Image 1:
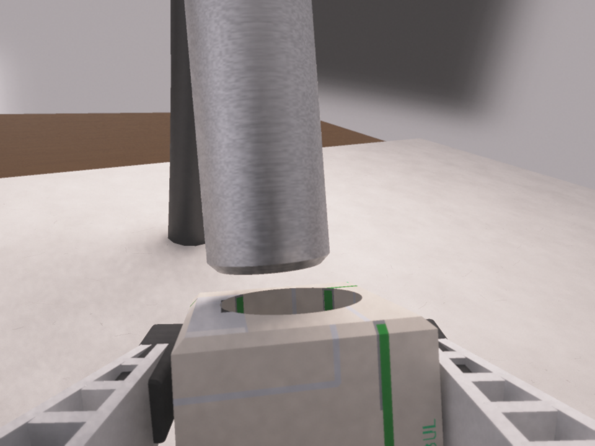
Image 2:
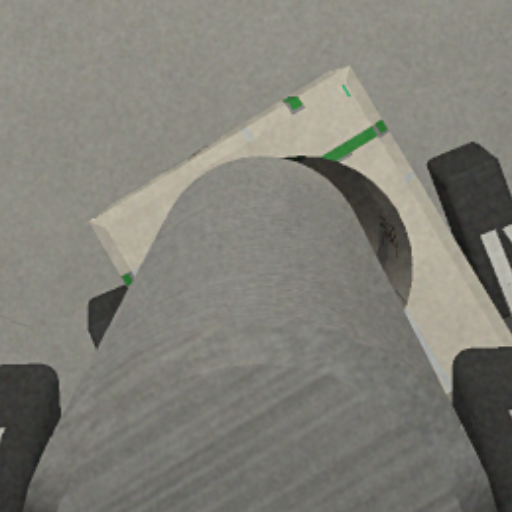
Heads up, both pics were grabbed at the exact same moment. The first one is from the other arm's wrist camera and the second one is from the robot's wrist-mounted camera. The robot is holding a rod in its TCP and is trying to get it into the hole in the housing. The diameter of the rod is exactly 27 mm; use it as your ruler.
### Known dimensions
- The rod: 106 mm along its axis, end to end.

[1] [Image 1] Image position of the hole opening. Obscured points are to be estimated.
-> (291,299)

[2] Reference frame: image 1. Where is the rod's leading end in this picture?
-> (269,265)

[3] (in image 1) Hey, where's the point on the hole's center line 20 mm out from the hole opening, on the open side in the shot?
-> (286,205)

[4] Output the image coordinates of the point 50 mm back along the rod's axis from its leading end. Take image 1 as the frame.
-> (251,36)

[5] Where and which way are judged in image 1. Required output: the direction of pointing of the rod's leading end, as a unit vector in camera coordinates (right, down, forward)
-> [0.08, 1.00, 0.04]

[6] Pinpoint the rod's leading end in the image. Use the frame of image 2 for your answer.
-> (261,258)

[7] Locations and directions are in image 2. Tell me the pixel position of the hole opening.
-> (302,267)

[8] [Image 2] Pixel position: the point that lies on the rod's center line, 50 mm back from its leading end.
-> (260,344)

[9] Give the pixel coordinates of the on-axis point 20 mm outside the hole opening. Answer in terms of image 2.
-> (308,287)

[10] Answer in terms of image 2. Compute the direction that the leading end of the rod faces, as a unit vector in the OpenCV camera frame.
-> [0.00, 0.01, 1.00]

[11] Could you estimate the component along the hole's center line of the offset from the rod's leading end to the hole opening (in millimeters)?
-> 7.0 mm

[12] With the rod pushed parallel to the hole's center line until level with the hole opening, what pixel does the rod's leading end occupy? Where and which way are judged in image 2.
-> (260,252)

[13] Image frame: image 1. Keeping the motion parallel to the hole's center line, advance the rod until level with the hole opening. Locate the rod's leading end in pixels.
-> (271,296)

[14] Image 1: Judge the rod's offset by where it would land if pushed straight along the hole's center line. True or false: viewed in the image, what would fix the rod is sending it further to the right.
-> True

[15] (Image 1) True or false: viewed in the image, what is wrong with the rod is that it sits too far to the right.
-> False

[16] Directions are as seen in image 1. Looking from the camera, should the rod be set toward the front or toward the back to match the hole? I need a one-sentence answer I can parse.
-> It should be set toward the front.

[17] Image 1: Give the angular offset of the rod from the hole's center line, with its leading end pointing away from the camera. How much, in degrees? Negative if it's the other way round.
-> 2

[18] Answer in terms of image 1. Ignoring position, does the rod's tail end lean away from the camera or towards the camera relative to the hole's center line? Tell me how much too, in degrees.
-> towards, 2°

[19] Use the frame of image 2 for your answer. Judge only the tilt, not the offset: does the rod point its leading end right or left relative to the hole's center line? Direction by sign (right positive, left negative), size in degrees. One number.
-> 1

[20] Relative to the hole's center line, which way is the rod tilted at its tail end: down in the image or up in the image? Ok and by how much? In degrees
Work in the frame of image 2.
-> down, 3°

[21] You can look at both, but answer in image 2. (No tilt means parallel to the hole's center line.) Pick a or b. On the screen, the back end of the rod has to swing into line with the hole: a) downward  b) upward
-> b
